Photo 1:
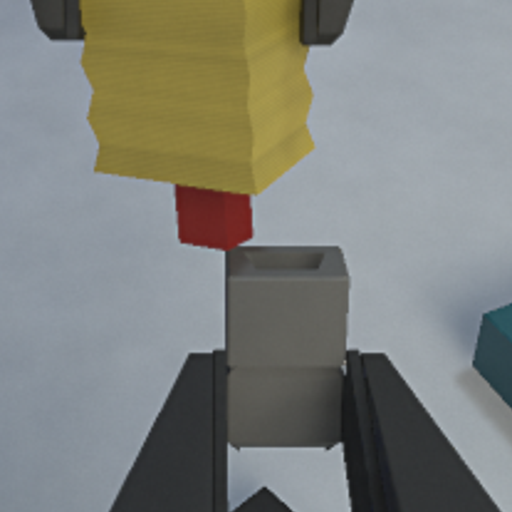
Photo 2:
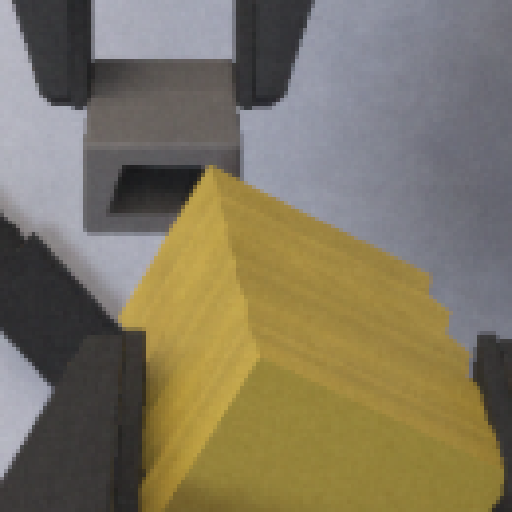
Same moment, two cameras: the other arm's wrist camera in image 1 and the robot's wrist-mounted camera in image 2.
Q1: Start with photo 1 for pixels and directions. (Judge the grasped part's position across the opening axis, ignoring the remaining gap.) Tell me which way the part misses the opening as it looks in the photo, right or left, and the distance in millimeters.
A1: Left, 9 millimeters
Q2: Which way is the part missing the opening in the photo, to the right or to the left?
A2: It's missing it to the left.
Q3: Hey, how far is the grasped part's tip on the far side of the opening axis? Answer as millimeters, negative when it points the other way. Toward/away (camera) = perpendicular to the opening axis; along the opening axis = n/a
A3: 5
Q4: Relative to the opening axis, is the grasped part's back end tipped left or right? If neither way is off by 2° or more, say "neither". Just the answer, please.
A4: left
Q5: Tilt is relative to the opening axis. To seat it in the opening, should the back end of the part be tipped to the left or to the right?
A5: right
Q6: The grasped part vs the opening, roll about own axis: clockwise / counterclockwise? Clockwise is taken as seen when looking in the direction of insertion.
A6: clockwise
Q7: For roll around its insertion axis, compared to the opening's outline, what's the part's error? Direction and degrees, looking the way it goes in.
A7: Clockwise 29°
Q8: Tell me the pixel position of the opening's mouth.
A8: (285, 260)
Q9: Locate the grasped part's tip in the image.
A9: (211, 240)
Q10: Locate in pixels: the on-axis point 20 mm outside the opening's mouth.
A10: (290, 98)
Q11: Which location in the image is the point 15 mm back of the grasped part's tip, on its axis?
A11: (202, 125)
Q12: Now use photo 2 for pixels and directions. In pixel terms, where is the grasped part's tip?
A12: (259, 243)
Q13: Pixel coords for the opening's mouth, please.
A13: (162, 190)
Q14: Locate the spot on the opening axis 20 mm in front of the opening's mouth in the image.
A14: (161, 296)
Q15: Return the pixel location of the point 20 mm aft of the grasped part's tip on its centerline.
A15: (291, 351)
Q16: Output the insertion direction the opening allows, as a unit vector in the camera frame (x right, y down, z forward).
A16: [-0.02, -0.33, 0.95]
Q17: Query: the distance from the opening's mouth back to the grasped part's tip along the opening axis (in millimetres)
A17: 0 mm
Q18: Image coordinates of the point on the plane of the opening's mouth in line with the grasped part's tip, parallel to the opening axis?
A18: (259, 241)
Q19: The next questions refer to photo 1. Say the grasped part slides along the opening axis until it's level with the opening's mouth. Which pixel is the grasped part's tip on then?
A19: (211, 243)
